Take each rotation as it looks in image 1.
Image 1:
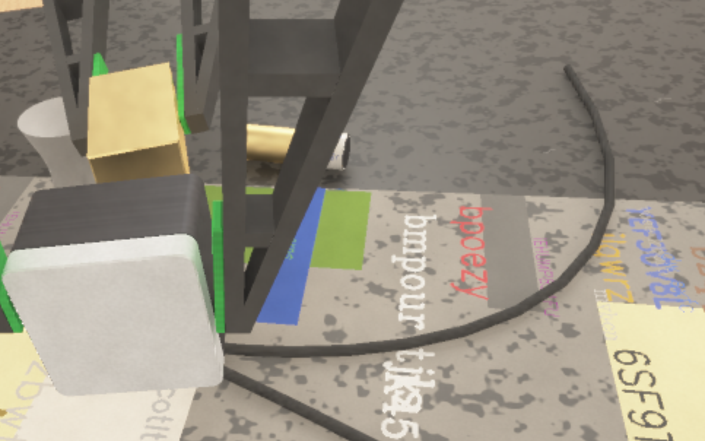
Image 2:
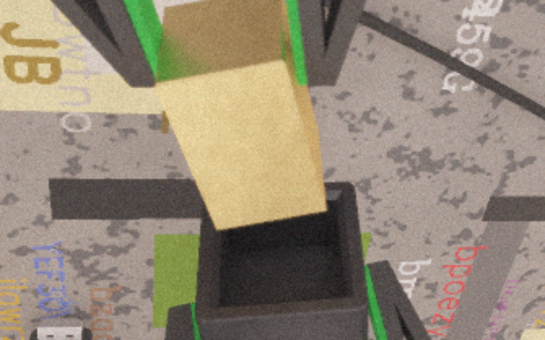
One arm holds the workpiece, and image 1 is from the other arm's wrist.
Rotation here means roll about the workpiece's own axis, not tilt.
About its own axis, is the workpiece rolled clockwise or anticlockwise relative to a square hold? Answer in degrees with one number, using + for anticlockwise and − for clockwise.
-6
